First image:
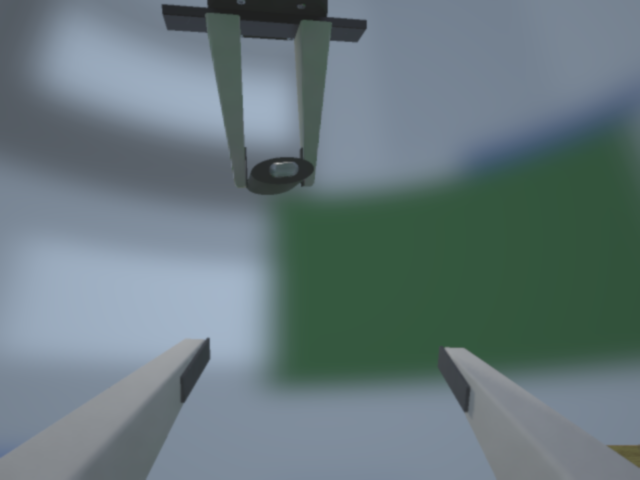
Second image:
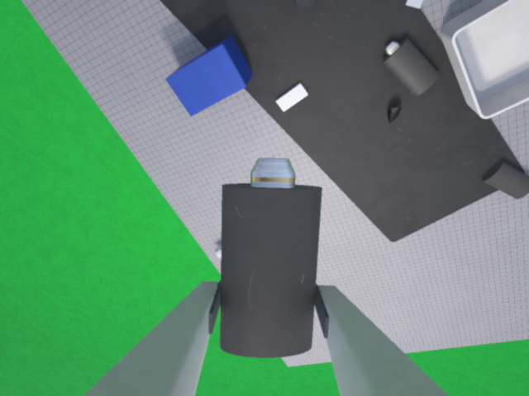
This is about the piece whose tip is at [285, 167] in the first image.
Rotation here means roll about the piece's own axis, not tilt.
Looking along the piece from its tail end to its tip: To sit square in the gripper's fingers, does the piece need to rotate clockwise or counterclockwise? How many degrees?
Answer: counterclockwise, 4°

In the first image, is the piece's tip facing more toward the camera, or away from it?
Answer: toward
